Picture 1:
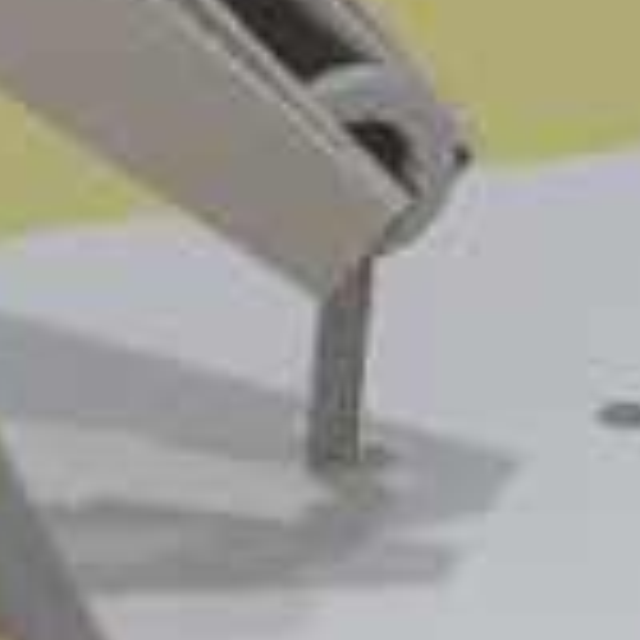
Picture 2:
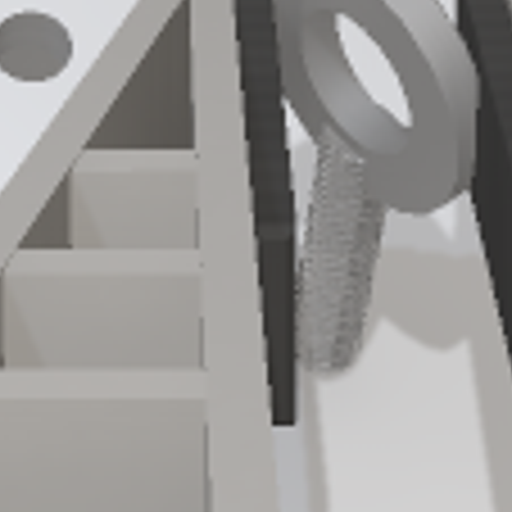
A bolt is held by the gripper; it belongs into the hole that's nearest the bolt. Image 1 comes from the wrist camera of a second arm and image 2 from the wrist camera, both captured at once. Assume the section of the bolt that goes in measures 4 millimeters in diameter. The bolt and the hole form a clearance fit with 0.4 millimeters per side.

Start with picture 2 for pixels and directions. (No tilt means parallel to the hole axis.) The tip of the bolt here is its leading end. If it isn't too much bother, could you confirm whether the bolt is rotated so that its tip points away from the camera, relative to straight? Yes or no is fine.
No

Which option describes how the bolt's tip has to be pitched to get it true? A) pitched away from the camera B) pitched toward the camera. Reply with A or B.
A

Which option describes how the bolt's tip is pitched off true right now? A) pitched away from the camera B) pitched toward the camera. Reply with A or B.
B

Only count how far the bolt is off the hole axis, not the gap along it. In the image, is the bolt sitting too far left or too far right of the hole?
Right

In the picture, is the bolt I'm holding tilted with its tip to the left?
No

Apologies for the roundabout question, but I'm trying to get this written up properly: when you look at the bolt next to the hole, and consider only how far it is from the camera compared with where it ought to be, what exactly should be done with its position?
Move it farther from the camera
